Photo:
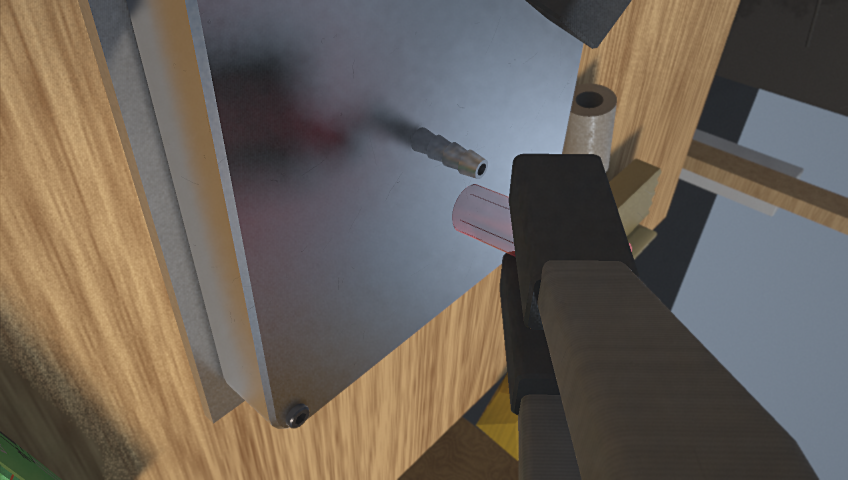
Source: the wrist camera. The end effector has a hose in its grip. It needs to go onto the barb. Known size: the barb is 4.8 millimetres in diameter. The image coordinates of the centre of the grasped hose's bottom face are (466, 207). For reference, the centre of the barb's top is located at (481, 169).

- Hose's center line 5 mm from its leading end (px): (489, 217)
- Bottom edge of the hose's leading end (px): (456, 230)
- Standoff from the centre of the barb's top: 0.6 mm
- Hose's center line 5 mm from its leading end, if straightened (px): (489, 219)
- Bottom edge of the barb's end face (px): (477, 178)
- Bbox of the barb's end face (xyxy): [475, 159, 488, 179]
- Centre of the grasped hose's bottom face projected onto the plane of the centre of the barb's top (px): (464, 206)
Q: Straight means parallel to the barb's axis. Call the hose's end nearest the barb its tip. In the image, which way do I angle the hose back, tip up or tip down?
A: Tip up
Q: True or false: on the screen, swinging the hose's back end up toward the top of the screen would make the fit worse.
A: True
